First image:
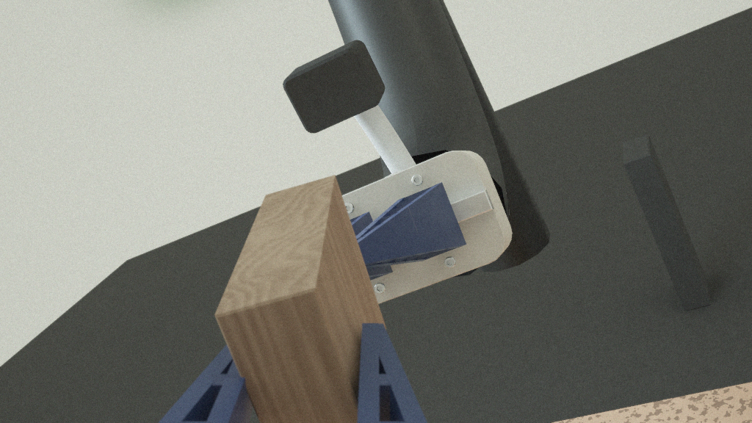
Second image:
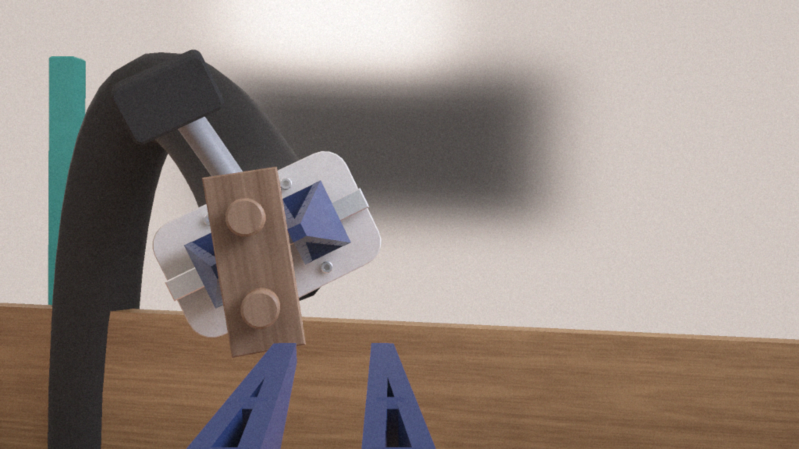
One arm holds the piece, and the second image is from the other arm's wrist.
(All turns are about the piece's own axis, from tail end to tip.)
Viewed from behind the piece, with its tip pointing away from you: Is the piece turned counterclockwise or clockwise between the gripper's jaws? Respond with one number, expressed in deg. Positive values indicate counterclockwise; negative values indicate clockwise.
16.7
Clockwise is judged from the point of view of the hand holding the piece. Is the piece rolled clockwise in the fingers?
No
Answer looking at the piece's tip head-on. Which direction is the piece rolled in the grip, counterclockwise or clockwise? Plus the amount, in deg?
Clockwise, 16.7°
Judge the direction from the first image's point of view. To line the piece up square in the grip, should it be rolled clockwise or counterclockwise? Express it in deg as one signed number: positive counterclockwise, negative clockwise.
-16.7
